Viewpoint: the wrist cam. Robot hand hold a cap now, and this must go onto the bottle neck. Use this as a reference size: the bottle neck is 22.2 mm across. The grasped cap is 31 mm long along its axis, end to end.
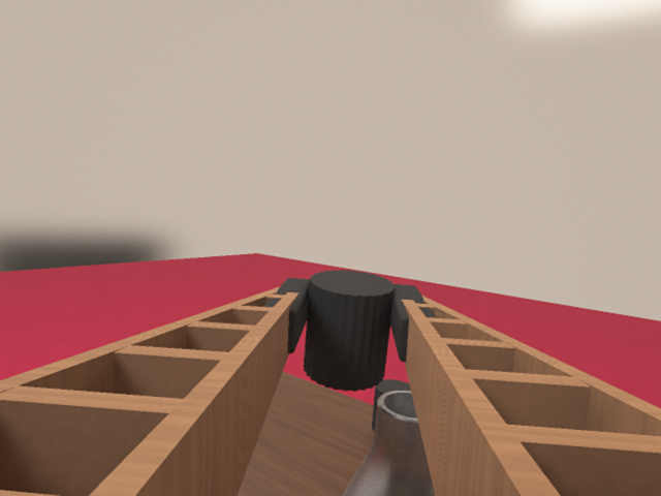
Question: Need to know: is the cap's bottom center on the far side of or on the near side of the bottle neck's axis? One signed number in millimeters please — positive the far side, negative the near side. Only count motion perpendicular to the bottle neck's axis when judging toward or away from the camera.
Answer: +1.9
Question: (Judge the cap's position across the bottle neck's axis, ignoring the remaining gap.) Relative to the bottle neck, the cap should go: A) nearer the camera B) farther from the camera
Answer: A
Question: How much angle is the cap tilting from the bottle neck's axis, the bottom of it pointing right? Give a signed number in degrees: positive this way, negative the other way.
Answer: -2
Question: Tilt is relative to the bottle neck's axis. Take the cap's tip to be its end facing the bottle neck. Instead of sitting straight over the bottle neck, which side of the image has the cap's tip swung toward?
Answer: Left
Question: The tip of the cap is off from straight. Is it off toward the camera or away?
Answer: away
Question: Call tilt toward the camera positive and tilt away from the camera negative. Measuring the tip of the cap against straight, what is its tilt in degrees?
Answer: -7°
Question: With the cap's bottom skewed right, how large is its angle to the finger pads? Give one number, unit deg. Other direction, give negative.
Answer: -2
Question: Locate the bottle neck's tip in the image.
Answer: [411, 404]
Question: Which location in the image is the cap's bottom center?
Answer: [343, 369]
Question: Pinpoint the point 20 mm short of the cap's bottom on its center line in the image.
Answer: [349, 313]
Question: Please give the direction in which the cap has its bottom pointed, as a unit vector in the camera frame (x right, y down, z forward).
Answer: [-0.08, 0.97, 0.22]
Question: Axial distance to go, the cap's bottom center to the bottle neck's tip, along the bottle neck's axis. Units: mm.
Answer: 8.5 mm
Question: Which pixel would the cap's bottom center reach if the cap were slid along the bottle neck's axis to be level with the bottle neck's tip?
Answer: [342, 393]
